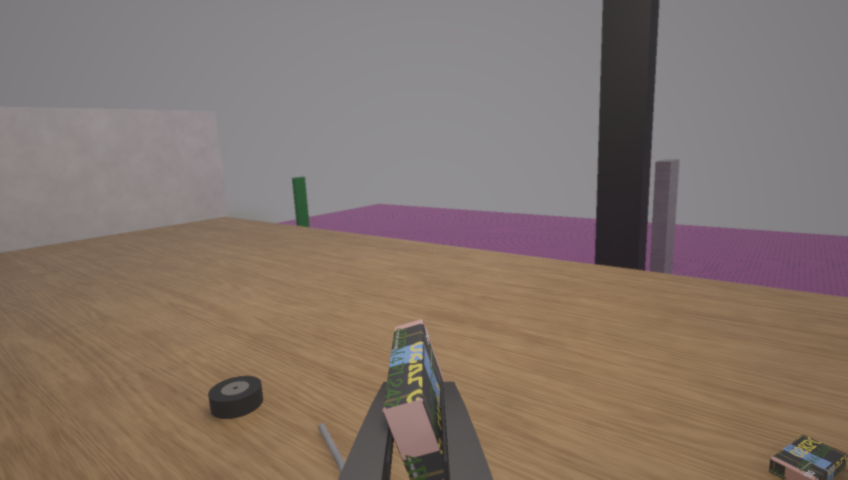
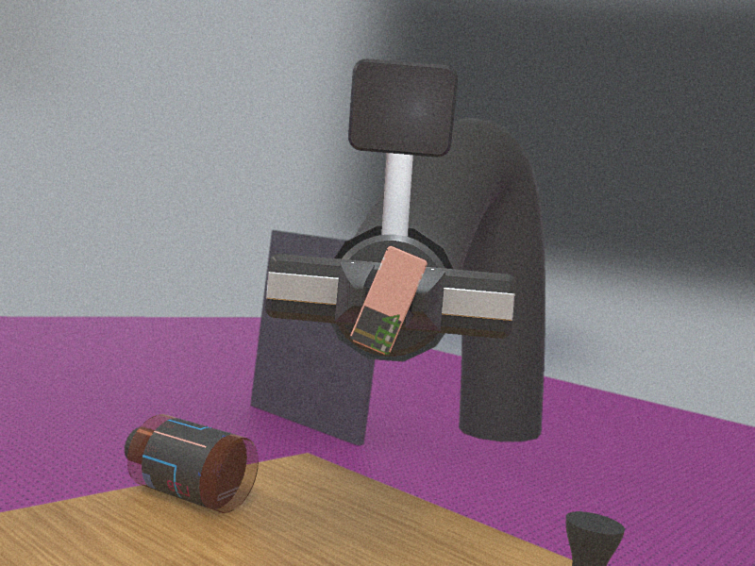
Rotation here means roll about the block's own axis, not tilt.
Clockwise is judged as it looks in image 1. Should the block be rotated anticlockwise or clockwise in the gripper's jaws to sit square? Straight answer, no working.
Clockwise
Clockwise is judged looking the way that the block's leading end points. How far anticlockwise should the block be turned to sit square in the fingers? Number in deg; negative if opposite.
-18
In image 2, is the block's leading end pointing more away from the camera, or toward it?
Toward
